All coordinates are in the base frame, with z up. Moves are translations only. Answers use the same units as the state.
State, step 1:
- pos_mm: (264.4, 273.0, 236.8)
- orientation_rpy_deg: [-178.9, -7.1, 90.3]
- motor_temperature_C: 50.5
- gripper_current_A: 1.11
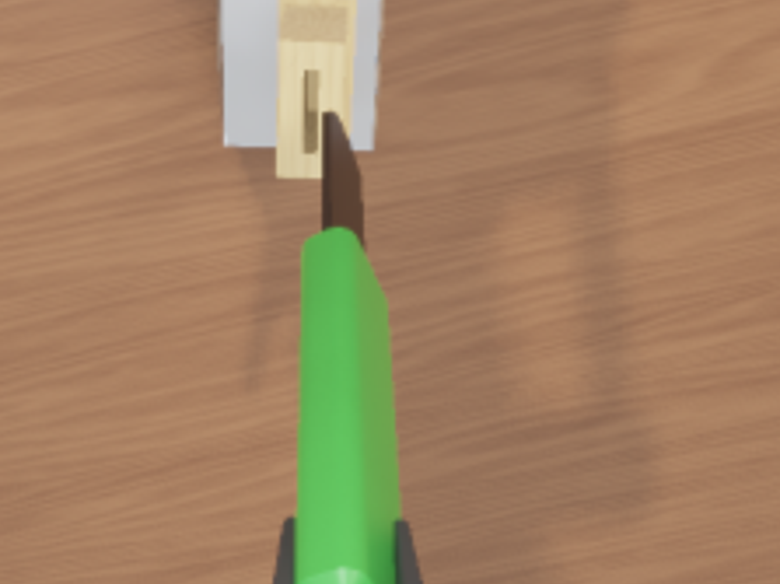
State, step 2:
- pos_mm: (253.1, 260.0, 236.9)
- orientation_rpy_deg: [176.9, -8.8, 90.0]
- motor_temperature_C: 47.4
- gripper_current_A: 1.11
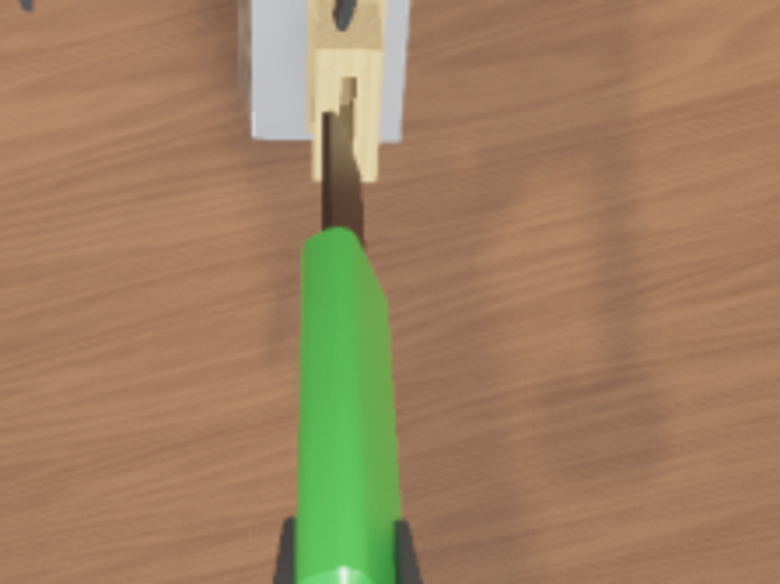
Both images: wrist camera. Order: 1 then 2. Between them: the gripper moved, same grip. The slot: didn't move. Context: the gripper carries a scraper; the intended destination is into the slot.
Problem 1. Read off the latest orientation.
[176.9, -8.8, 90.0]
